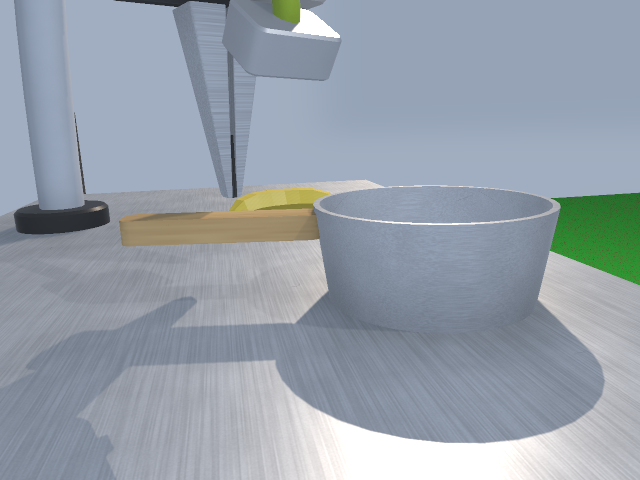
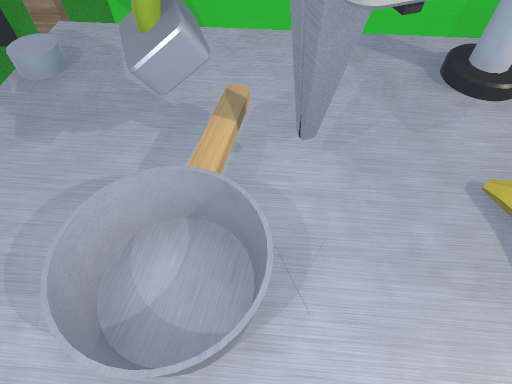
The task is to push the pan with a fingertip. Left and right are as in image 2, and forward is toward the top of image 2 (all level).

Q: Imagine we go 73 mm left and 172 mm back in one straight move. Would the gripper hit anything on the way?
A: Yes
